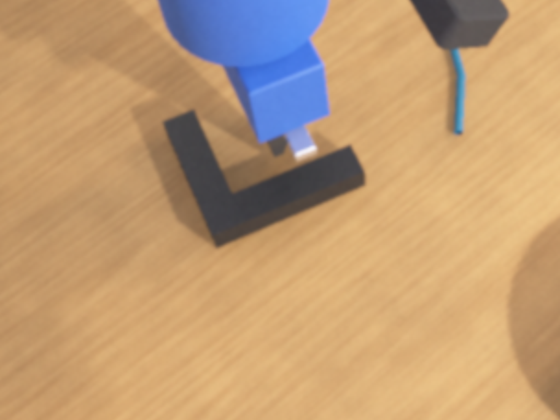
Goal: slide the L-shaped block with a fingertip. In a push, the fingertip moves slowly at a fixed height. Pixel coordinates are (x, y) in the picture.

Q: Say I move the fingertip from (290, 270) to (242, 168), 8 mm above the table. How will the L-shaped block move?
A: It slides along with almost no turn.
